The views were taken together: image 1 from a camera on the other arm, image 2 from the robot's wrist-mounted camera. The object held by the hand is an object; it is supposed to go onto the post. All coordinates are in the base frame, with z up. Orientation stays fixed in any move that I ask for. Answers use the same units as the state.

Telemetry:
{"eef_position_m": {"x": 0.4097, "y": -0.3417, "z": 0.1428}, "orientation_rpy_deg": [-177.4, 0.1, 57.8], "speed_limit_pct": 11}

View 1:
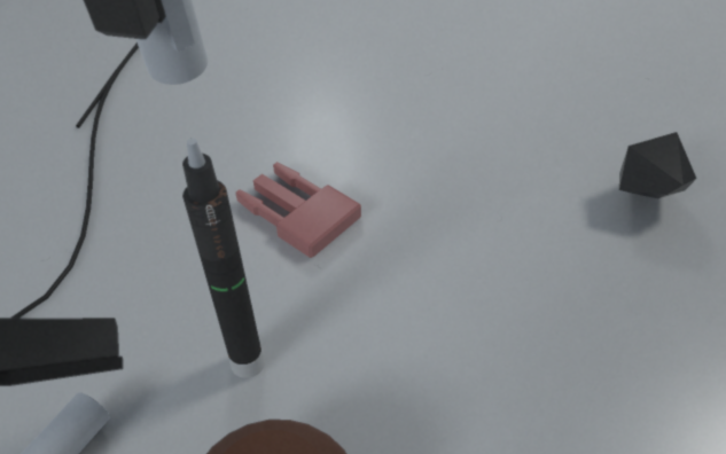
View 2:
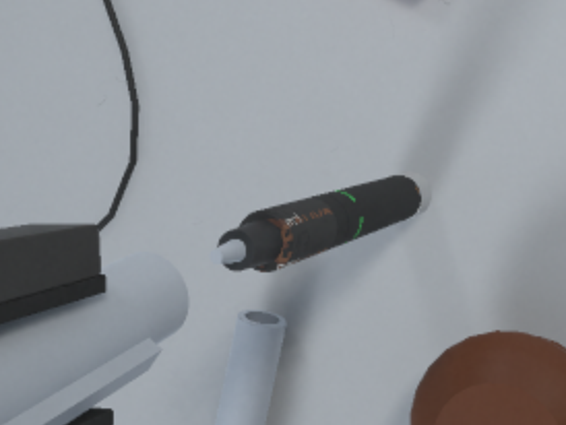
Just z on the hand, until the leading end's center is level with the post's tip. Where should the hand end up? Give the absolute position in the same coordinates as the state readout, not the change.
{"x": 0.4097, "y": -0.3417, "z": 0.1195}

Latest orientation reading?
[-177.4, 0.1, 57.8]
